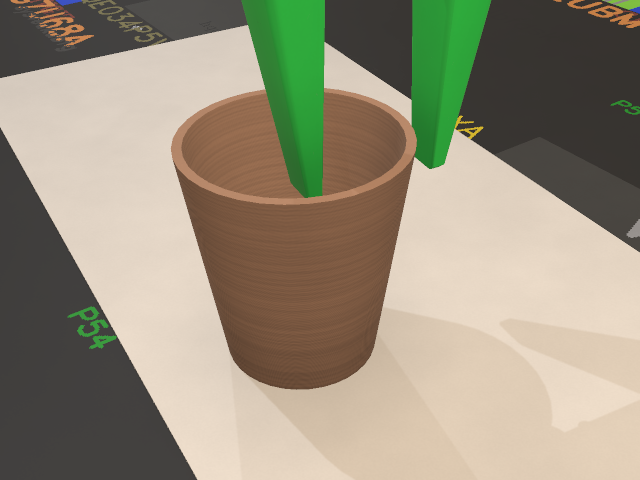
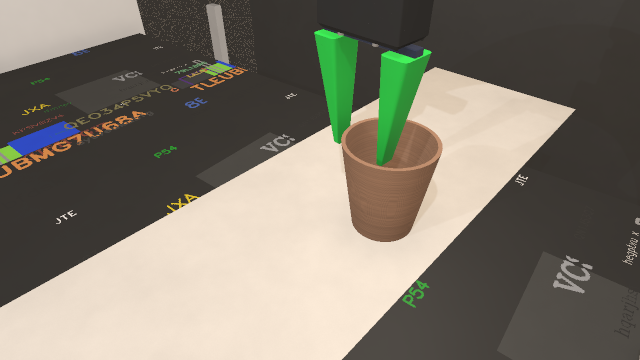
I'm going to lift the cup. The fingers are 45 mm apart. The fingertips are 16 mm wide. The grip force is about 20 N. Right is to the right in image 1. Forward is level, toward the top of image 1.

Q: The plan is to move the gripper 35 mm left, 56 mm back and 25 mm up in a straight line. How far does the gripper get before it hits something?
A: About 15 mm
